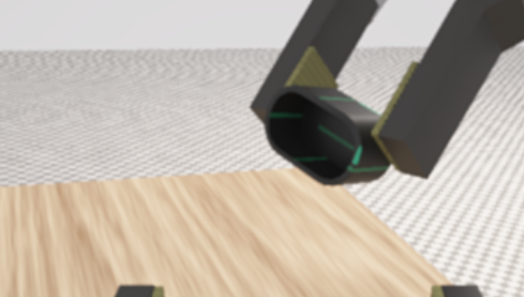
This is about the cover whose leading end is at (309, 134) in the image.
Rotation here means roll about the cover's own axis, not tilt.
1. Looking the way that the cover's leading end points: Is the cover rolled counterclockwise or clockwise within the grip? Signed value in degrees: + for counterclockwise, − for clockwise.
17
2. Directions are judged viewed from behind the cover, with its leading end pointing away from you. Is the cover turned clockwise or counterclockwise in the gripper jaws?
counterclockwise
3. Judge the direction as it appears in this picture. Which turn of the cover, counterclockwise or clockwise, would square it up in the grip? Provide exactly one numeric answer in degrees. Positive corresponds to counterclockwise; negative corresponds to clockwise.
17
